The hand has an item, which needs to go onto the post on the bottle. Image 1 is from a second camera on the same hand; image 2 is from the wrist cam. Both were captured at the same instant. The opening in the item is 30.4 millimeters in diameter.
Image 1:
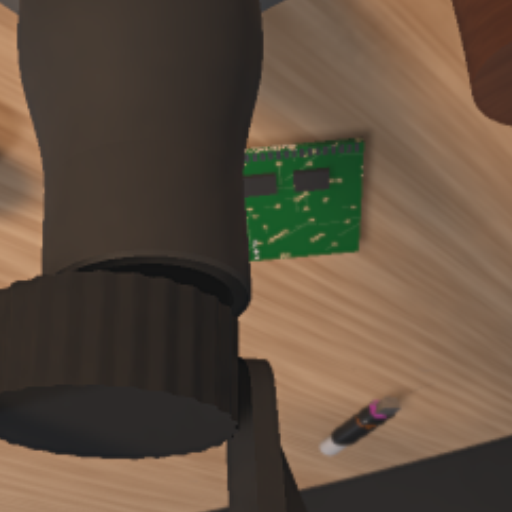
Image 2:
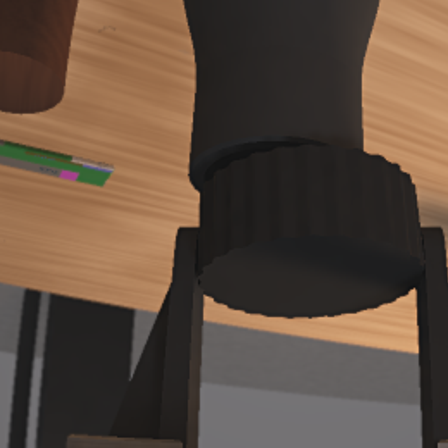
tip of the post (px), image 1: (146, 304)
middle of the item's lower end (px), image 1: (108, 326)
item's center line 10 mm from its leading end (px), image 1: (104, 397)
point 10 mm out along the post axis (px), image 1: (147, 373)
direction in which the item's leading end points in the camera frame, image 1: [0.05, -0.93, 0.38]
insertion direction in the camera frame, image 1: [0.00, -0.91, 0.41]
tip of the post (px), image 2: (276, 182)
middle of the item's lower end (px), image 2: (308, 201)
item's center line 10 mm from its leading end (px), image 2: (310, 258)
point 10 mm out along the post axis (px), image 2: (275, 239)
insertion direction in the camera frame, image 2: [0.00, -0.91, 0.41]
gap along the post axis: 3.6 mm
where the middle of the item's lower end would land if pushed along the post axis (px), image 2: (308, 181)
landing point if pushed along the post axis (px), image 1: (108, 302)

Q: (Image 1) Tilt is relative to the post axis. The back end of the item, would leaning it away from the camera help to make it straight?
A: No

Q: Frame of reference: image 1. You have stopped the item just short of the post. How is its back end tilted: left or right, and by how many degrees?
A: Left, 3°
